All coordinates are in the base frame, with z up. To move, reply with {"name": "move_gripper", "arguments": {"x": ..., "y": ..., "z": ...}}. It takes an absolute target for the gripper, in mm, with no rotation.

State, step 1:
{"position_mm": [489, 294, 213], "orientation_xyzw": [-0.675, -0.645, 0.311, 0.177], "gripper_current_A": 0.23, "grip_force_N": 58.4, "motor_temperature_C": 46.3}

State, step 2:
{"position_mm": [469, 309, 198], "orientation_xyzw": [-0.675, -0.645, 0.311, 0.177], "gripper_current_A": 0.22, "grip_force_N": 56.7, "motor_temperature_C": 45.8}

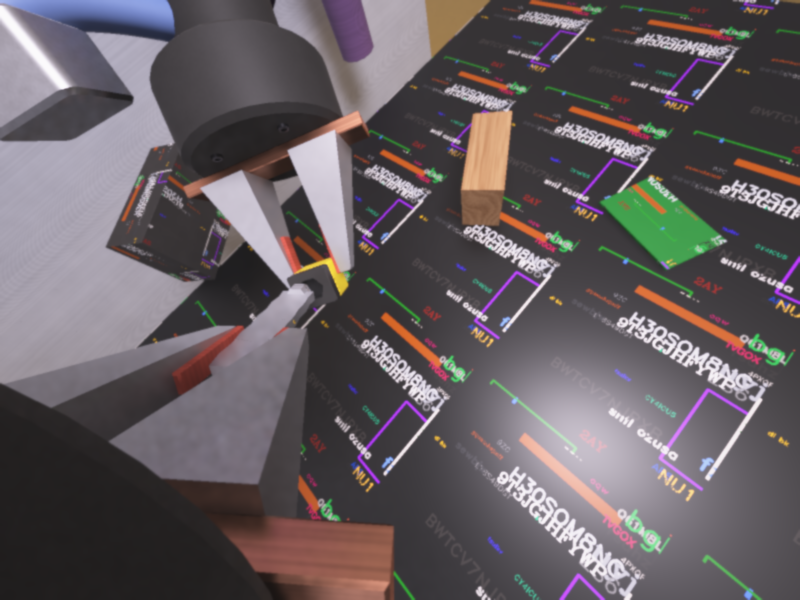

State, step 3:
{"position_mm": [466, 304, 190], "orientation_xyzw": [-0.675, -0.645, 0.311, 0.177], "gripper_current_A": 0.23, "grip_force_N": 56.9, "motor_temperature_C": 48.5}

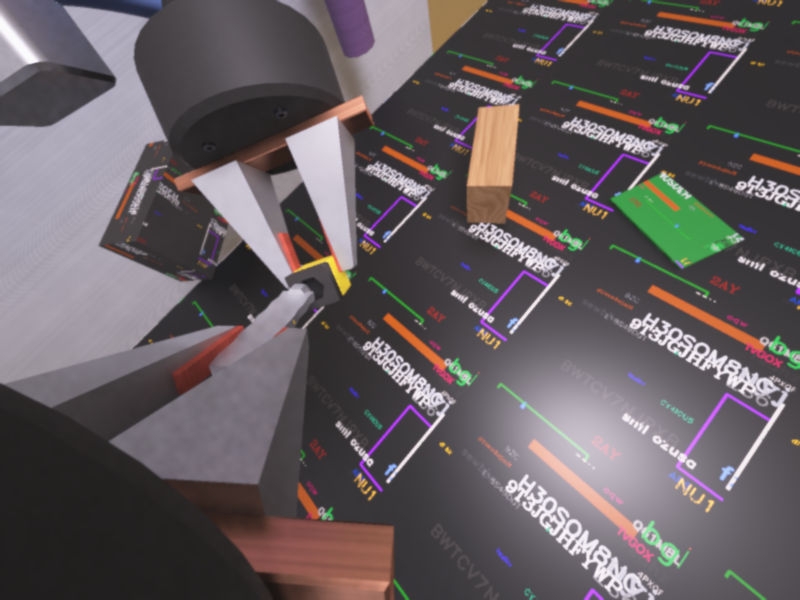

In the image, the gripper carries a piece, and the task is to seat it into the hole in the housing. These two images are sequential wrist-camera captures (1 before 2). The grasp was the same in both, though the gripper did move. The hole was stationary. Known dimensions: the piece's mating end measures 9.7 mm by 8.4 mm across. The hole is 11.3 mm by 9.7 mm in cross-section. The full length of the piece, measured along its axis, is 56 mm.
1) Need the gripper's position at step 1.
[489, 294, 213]

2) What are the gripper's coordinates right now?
[466, 304, 190]
